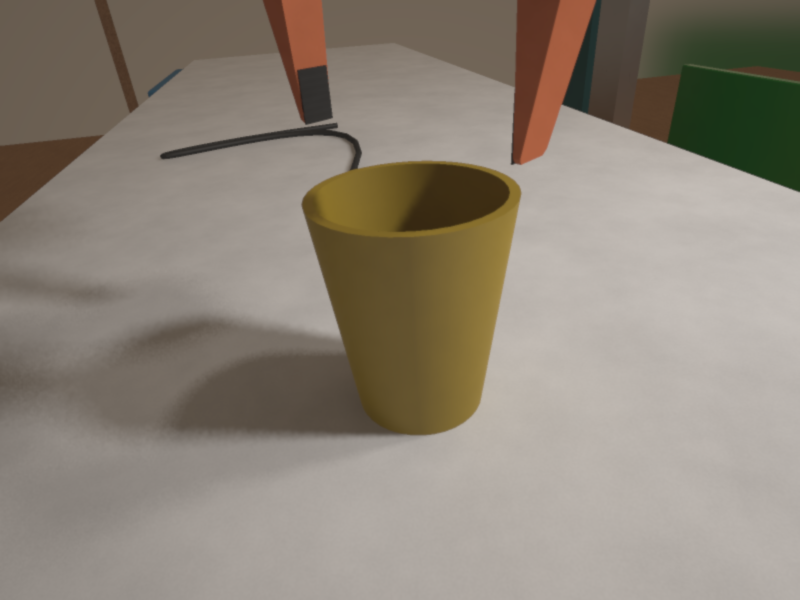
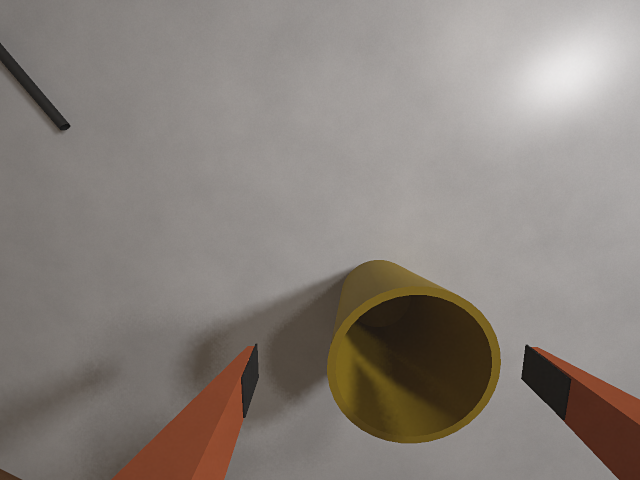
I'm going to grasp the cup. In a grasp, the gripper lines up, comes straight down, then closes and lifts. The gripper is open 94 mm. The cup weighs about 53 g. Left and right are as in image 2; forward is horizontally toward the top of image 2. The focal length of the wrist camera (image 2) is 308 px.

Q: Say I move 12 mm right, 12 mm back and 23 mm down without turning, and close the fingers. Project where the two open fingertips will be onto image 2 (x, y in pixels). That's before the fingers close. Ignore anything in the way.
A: [298, 355] and [514, 356]

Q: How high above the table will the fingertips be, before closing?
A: 74 mm

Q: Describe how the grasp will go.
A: It's held firmly, and lifts cleanly.
